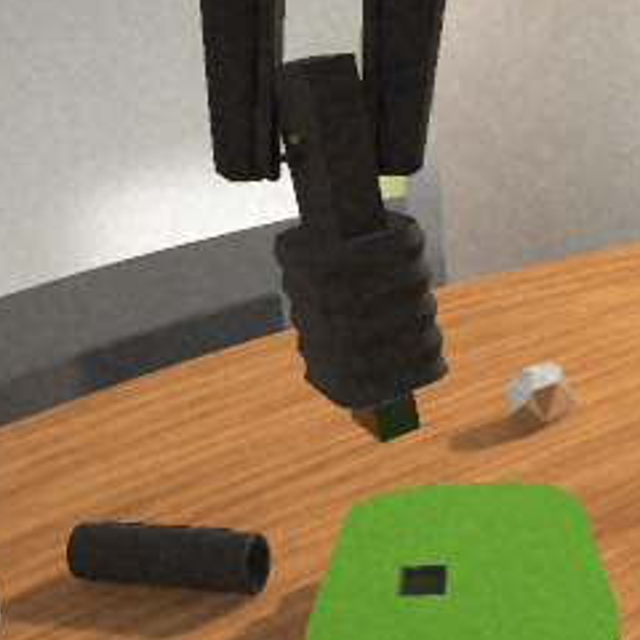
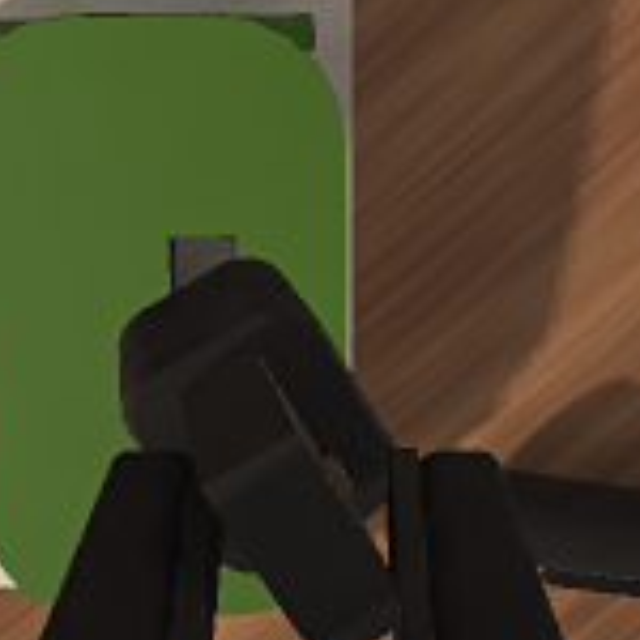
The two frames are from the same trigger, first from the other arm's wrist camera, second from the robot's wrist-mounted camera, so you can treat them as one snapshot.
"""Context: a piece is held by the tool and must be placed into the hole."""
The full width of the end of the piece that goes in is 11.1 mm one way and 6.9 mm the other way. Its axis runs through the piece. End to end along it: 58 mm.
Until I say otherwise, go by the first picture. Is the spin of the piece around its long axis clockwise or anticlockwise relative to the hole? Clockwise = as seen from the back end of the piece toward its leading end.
anticlockwise

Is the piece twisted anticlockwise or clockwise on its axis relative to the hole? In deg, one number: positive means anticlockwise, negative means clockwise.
29

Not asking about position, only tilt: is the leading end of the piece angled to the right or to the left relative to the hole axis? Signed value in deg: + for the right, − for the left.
7

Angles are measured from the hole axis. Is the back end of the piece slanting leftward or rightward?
It slants leftward.

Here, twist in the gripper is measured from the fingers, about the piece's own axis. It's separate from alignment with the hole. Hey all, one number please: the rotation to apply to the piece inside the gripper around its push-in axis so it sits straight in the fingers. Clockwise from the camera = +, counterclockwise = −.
30°

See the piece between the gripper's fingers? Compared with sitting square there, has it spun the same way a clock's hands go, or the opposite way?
It has spun the opposite way to a clock's hands, by 30°.

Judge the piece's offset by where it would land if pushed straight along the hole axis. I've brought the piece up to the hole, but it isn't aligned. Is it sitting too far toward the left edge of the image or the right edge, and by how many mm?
The left edge, 3.8 mm

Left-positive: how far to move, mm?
-3.8 mm

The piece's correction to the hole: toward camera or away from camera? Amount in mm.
Away from camera, 2.8 mm.

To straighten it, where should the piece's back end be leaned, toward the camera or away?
It should be leaned away from the camera.

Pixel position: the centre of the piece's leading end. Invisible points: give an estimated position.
[386, 424]

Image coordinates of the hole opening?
[422, 580]

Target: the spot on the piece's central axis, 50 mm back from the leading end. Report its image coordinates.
[320, 115]

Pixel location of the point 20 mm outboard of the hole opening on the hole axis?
[413, 470]

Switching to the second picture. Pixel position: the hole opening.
[203, 282]

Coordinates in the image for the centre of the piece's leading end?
[230, 359]

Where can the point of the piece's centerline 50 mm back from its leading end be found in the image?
[293, 514]

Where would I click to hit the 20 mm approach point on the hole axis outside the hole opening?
[199, 350]

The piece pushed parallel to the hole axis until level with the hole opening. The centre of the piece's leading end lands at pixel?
[230, 259]

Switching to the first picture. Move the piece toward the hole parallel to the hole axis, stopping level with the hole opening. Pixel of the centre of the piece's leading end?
[400, 588]

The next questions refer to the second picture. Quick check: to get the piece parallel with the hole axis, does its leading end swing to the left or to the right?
right

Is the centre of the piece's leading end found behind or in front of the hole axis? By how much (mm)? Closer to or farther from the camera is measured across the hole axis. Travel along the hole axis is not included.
in front, 3.3 mm

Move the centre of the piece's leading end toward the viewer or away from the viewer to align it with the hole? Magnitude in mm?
away, 3.3 mm
